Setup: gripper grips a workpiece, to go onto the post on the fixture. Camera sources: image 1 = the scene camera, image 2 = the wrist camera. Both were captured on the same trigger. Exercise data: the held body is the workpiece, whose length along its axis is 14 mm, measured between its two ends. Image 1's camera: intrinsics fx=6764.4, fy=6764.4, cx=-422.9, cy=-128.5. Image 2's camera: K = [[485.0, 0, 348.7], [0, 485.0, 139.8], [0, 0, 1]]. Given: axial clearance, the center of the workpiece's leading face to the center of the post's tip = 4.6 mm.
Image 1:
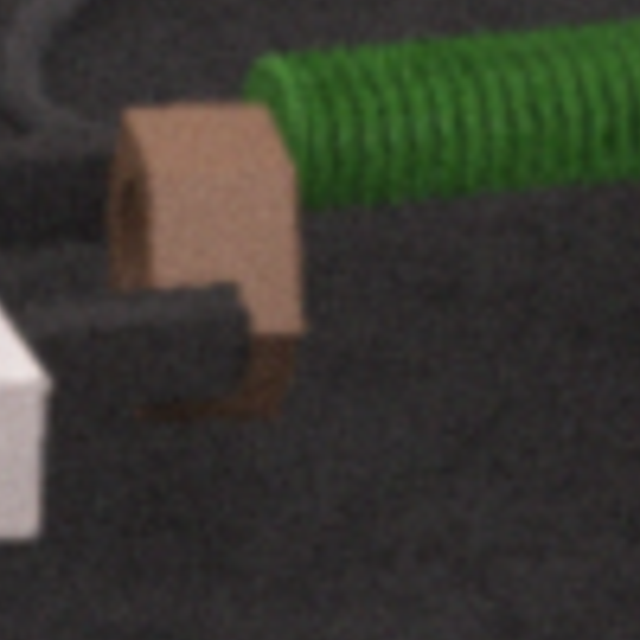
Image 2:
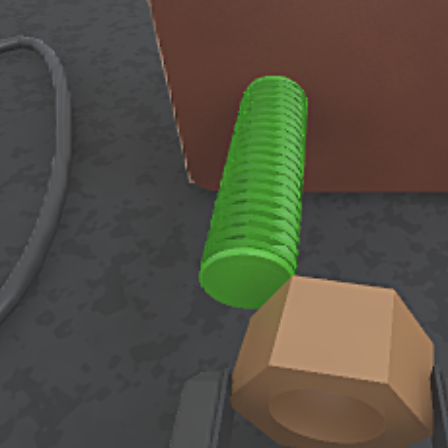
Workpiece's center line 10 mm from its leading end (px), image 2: [330, 391]
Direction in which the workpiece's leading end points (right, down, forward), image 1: [1.00, -0.02, 0.09]
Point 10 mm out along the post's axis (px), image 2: [238, 342]
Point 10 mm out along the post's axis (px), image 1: [170, 145]
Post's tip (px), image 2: [247, 283]
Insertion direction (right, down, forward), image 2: [-0.03, -0.63, 0.78]
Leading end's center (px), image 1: [273, 261]
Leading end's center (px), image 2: [340, 328]
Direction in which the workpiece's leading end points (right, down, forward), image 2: [0.13, -0.62, 0.78]

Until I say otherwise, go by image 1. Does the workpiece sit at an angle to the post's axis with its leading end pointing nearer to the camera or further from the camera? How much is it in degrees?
Nearer, 9°

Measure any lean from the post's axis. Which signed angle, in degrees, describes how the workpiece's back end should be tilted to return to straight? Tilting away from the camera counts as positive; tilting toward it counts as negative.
-9°
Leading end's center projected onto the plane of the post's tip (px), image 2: [340, 303]

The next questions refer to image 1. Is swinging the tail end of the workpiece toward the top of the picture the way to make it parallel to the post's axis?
No

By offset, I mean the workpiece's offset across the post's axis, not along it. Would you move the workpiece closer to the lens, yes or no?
No
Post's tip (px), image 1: [268, 136]
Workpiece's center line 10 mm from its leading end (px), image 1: [169, 263]
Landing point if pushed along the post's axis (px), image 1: [320, 256]
